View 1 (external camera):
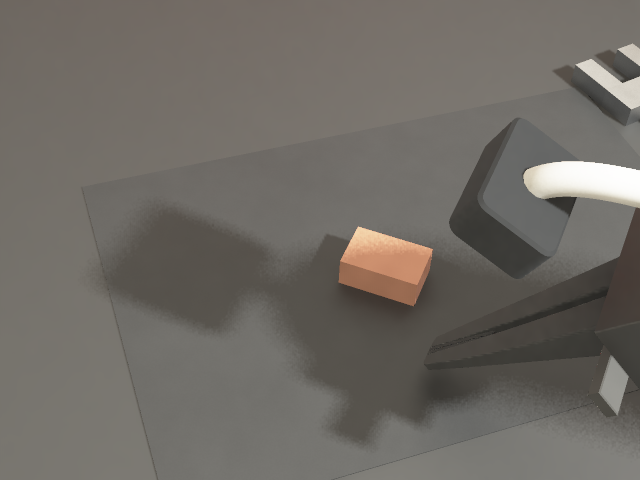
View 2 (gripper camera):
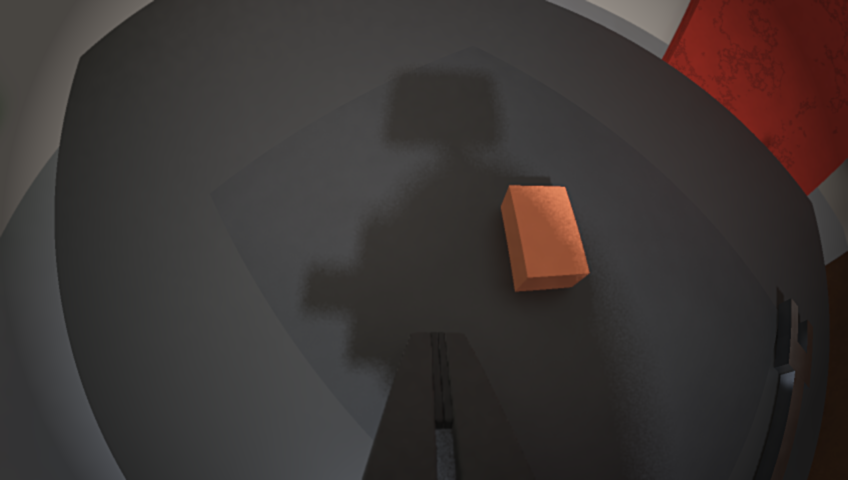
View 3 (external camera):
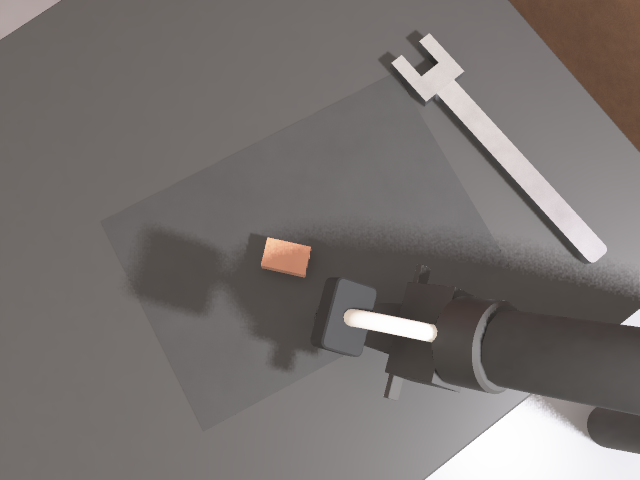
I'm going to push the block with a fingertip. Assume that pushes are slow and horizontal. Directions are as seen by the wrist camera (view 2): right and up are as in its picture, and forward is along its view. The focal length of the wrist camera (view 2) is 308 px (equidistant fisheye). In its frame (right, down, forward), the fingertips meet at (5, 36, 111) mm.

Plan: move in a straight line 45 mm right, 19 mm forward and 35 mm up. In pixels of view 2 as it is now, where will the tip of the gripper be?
(536, 241)

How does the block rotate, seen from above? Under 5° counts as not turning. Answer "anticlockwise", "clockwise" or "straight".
anticlockwise

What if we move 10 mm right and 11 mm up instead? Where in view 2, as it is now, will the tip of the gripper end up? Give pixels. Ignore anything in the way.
(463, 308)

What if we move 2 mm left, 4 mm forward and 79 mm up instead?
(432, 129)

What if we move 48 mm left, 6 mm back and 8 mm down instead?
(310, 358)
